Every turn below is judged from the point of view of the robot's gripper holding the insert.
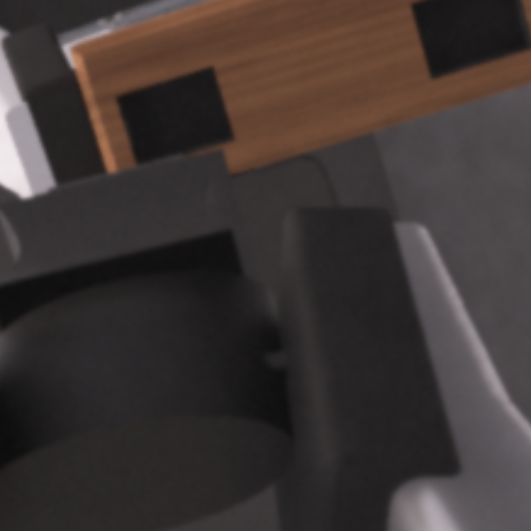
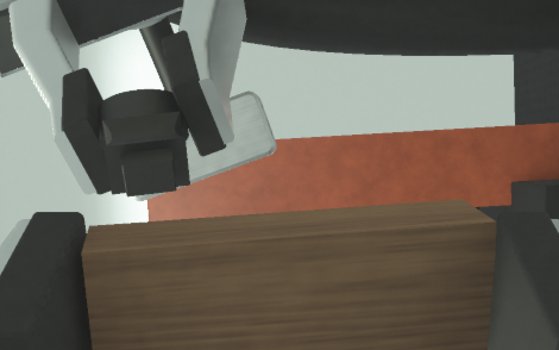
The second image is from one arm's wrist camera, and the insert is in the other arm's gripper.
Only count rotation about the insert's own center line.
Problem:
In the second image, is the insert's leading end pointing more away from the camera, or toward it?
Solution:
Toward
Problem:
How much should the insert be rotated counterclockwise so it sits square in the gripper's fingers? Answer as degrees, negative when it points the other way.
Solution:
-16
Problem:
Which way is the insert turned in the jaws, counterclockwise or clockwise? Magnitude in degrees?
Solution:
16 deg counterclockwise
